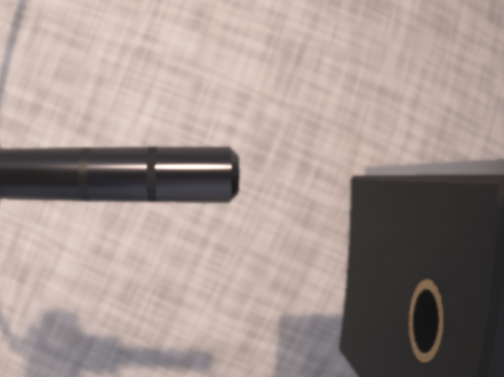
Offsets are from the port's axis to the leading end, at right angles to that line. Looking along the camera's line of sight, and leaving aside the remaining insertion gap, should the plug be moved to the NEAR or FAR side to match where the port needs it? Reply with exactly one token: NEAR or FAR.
NEAR

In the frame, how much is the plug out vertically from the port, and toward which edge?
16.2 mm, toward the top edge
